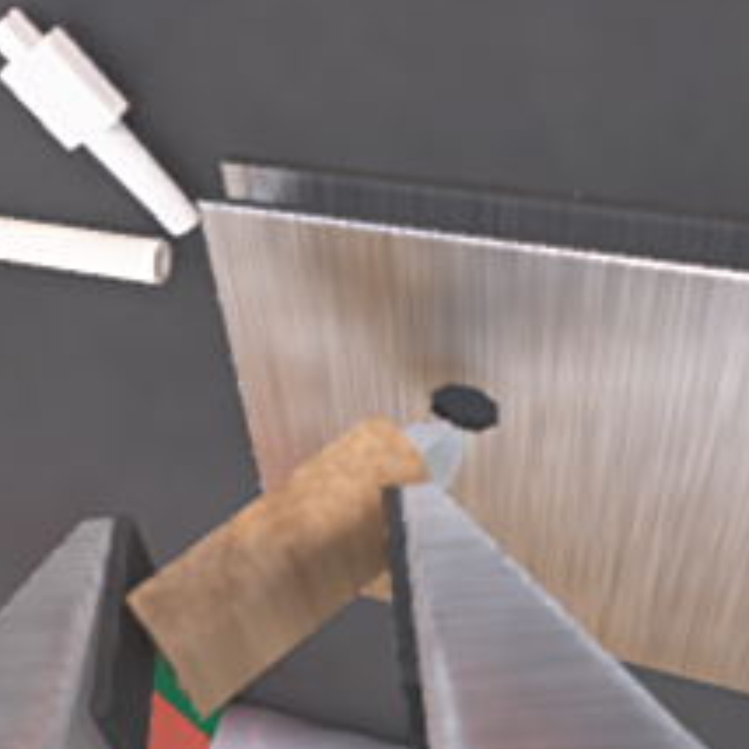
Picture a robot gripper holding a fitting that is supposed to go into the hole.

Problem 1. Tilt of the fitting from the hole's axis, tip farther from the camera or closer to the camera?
Closer
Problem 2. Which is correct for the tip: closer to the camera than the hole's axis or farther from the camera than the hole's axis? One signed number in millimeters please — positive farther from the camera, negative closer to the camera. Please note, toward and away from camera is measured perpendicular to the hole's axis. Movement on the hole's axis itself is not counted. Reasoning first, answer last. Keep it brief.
Tip at (453, 435), hole at (464, 408)
Gap along the axis ≈ 7.3 mm
Pushed straight in, it lands at (465, 396)
Its miss has a component of 11.9 px closer to the camera
Scale that way ≈ 4.3 px/mm
Offset = 11.9 / 4.3 = 2.8 mm
=> -2.8
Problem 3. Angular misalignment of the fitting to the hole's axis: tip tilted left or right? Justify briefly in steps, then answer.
Tip at (453, 435)
30 mm back along its center line: (285, 565)
If it were straight, that would be at (398, 624)
The difference has a component of 128.1 px left
At about 7.97 px/mm, that's 128.1 / 7.97 = 16.1 mm
Its tail end leans asin(16.1 / 30) = 32° that way, so its tip points right
=> Right
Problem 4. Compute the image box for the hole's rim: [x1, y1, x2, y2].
[429, 383, 499, 432]
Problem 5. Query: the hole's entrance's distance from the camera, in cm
16.0 cm
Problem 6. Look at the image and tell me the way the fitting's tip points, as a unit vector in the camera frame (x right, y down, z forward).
[0.79, -0.53, 0.31]
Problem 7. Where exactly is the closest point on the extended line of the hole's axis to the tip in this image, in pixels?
(452, 447)
